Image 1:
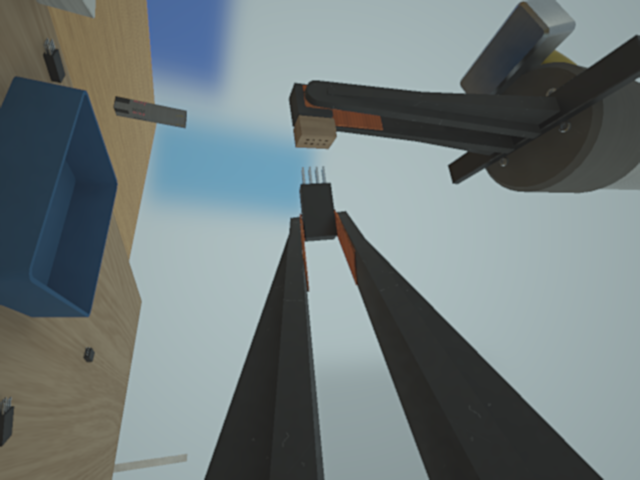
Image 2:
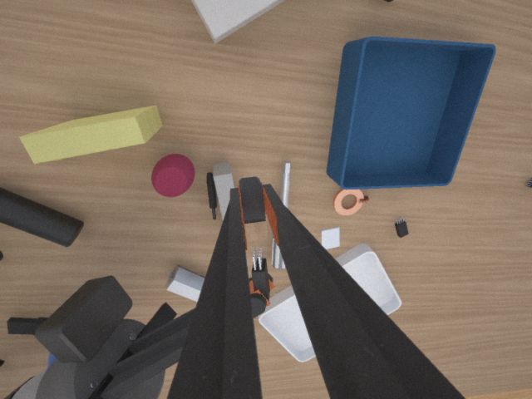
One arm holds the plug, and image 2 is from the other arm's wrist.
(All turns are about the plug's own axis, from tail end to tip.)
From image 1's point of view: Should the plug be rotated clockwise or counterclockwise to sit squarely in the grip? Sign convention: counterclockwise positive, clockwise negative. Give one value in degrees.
7.9
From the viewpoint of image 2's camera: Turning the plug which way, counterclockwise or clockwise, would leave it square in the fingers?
clockwise
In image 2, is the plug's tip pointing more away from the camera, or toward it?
toward
